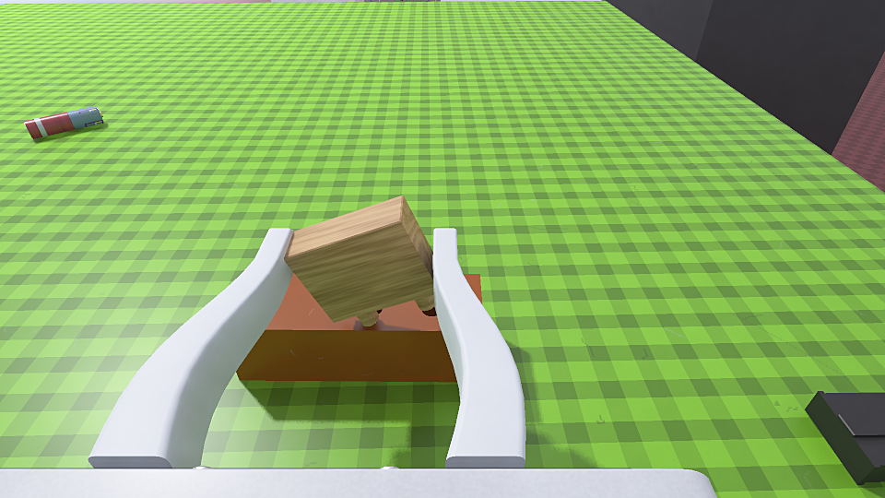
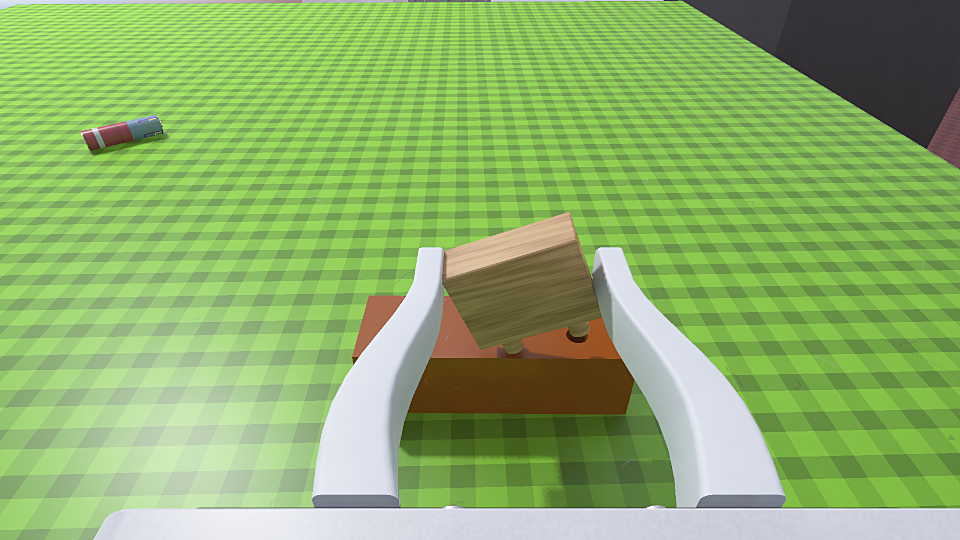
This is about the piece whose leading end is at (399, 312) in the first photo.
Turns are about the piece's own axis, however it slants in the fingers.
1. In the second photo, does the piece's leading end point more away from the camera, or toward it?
away
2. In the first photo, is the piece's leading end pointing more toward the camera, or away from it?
away
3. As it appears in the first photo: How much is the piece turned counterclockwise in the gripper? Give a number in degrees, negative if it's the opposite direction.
1
